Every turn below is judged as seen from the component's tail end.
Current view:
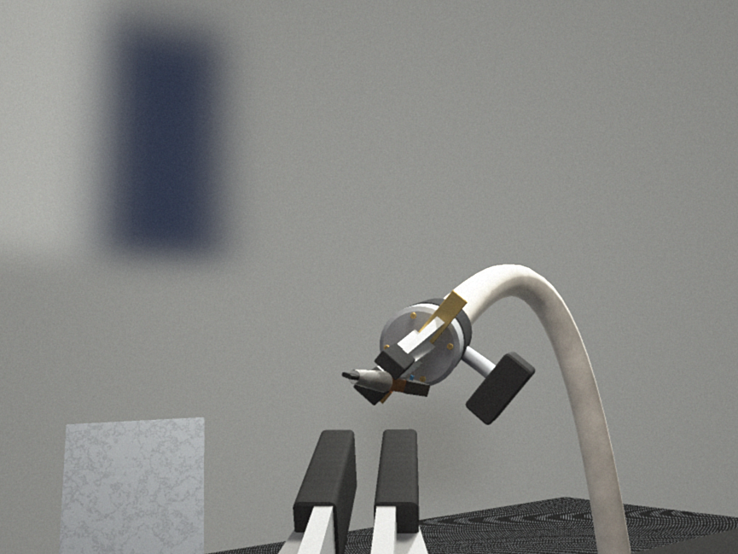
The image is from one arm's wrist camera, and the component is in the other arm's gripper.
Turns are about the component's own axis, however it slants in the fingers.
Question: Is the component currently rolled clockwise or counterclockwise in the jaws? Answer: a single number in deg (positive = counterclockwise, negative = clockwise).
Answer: -26
